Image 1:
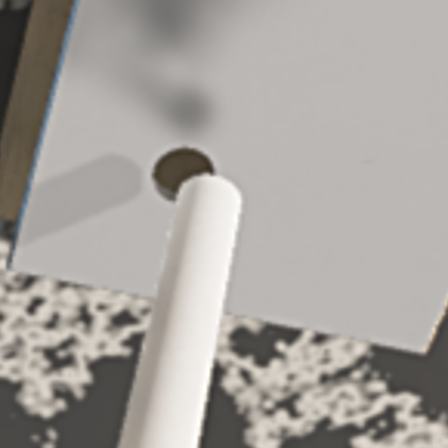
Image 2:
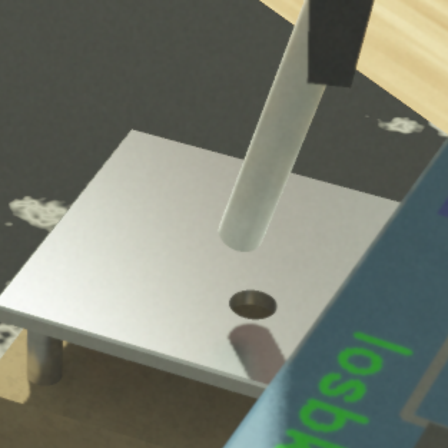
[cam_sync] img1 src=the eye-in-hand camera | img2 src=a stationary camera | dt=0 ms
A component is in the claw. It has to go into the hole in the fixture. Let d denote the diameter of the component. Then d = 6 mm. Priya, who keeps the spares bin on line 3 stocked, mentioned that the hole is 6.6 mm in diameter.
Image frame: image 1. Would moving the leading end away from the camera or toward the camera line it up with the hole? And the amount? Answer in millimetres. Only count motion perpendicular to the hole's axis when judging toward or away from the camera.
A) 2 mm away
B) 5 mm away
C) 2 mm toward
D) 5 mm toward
A

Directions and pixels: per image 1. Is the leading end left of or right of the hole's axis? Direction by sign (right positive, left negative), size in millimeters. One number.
2

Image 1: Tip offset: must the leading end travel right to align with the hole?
no

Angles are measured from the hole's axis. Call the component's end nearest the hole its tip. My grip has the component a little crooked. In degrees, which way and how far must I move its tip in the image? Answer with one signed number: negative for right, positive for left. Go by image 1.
15°

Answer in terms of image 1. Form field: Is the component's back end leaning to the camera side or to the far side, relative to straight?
The back end leans 9° to the far side.

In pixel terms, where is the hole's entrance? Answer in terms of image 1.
(183, 175)

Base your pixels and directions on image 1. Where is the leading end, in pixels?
(210, 194)

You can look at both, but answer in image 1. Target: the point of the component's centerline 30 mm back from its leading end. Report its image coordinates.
(161, 431)

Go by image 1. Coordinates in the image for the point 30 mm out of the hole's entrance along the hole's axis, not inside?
(212, 341)

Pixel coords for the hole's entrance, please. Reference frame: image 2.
(253, 304)

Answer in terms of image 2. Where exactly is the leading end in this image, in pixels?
(239, 237)

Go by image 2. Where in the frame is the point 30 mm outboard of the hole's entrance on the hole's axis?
(273, 112)

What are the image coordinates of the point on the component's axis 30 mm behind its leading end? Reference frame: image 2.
(301, 78)

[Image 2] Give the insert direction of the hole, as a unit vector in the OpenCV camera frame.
[-0.07, 0.71, 0.70]

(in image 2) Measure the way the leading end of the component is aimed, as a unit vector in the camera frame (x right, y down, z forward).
[-0.24, 0.51, 0.83]

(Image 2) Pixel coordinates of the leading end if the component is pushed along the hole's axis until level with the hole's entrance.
(233, 294)

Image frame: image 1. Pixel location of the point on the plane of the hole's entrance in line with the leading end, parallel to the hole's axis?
(201, 150)

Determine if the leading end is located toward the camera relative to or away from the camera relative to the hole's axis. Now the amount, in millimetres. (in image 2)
away, 2 mm

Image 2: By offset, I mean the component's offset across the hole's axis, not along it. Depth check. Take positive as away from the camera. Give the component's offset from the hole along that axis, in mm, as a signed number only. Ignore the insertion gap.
+2
